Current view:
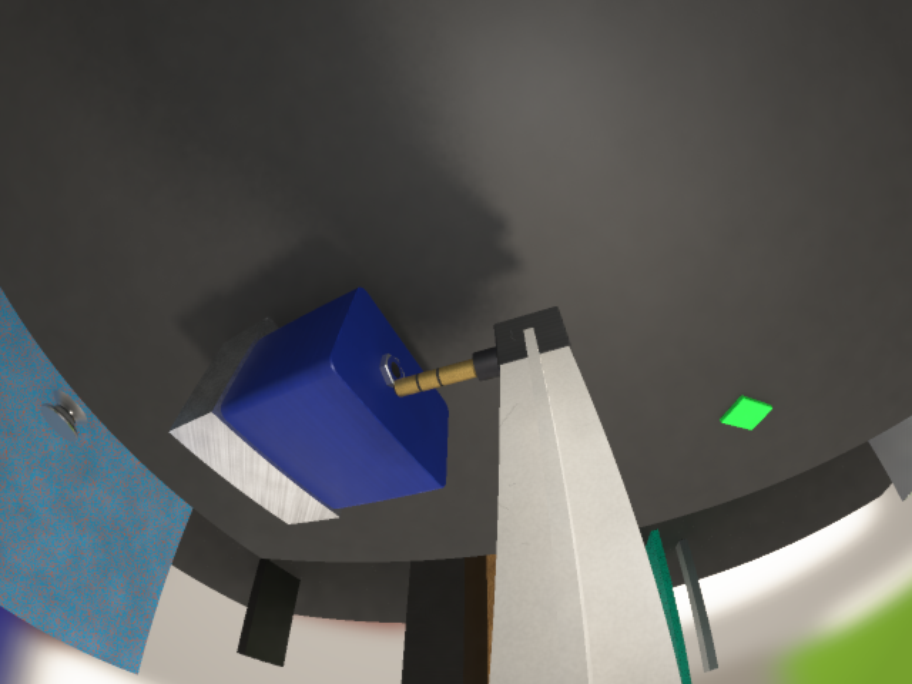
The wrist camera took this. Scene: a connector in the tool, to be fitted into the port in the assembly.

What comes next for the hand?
Swing the connector's back end 4° up in the image and 3° towards the camera, pivoting on its leading end. Move the connector 6.5 mm up in the image and 9.2 mm away from the camera. Then push it straight in.
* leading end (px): (396, 388)
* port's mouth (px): (395, 370)
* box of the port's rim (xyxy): [390, 361, 400, 378]
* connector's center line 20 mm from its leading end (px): (449, 374)
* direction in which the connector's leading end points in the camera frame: [-0.93, 0.27, 0.25]
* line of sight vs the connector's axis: 66°
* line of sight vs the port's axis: 64°
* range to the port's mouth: 14.8 cm
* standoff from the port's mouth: 2.1 mm
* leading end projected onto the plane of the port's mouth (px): (391, 390)
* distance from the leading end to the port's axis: 11.3 mm
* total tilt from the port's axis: 5°
